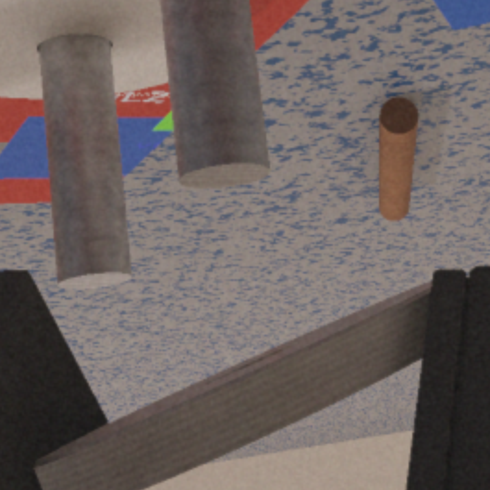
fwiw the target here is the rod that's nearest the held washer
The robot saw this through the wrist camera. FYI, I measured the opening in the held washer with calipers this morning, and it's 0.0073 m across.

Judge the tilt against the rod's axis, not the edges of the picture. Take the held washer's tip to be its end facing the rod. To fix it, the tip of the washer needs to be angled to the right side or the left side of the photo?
It needs to be angled to the right side.
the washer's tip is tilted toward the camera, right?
yes
